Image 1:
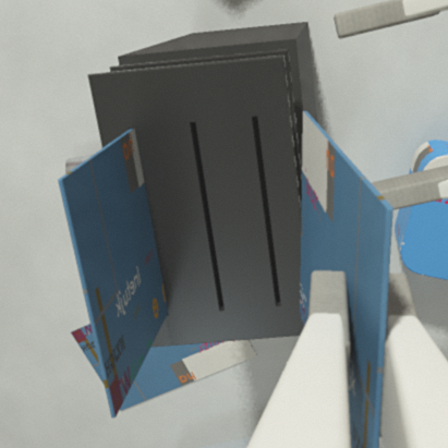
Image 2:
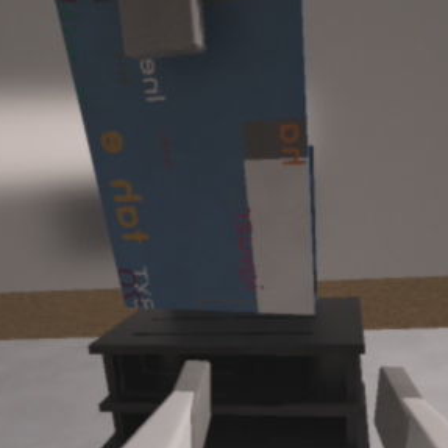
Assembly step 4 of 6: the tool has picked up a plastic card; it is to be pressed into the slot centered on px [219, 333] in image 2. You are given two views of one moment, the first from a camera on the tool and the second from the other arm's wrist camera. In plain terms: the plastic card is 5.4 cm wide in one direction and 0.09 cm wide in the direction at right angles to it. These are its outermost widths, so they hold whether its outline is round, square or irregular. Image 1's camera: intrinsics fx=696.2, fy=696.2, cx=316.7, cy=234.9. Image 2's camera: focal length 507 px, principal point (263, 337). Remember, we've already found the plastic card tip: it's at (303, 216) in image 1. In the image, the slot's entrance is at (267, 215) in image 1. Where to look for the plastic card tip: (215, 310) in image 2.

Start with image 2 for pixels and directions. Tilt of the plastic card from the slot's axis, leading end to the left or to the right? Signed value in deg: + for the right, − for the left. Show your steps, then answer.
Leading end at (215, 310)
50 mm back along its center line: (187, 108)
If it were straight, that would be at (197, 108)
The difference has a component of 9.3 px to the left
At about 4.35 px/mm, that's 9.3 / 4.35 = 2.1 mm
Its tail end leans asin(2.1 / 50) = 2° that way, so its leading end points to the right
Answer: 2
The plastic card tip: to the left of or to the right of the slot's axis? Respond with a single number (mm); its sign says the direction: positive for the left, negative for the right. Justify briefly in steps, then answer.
Leading end at (215, 310), slot at (219, 333)
Gap along the axis ≈ 10.1 mm
Pushed straight in, it lands at (218, 345)
Its miss has a component of 2.2 px to the left
Scale that way ≈ 3.51 px/mm
Offset = 2.2 / 3.51 = 0.6 mm
Answer: 0.6
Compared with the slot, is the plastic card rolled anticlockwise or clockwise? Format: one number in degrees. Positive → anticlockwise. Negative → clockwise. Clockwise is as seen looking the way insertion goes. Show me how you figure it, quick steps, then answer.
Across its leading end, its midline runs from (130, 307) to (309, 314)
Matched to the slot, that would run from (126, 311) to (310, 309)
So it's rolled about 7° clockwise
Answer: -7
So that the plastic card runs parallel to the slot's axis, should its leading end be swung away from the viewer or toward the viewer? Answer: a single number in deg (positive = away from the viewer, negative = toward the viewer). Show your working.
If it were straight, the plastic card would be seen about 75° from end-on
It's seen about 66° from end-on
Its tail end leans 75 - 66 = 9° toward the viewer, so its leading end points away from the viewer
Answer: -9
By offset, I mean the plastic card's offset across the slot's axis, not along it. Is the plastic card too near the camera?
Yes
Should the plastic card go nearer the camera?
No
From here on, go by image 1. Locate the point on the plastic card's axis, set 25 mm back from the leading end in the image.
(317, 248)
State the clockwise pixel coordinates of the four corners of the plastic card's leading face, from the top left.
(302, 116), (306, 116), (303, 307), (299, 307)
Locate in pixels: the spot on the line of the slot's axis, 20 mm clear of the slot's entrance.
(260, 240)
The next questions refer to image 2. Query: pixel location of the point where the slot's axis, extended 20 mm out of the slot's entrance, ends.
(213, 266)
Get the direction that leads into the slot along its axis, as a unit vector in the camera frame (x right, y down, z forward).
[0.06, 0.95, 0.32]
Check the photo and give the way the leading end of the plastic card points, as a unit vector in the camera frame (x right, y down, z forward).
[0.08, 0.88, 0.47]
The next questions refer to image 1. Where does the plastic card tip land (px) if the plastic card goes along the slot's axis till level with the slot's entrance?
(304, 204)
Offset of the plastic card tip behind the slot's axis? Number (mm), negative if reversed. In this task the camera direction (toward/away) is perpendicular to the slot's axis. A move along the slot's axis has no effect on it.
-5.2
